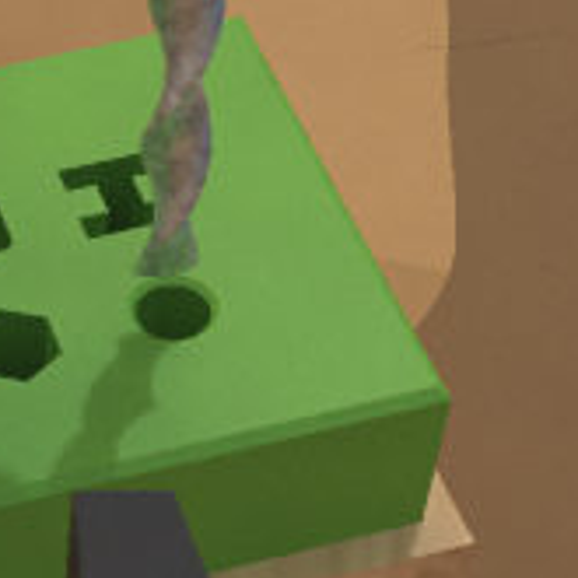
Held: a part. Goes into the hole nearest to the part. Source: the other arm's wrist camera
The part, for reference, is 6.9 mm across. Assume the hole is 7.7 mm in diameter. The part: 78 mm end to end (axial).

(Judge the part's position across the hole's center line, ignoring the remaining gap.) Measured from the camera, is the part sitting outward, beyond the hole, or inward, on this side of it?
Inward

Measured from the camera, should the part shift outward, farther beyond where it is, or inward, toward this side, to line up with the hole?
Outward

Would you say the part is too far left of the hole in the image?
Yes

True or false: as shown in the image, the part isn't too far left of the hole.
False

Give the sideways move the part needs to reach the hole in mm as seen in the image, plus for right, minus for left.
+1 mm
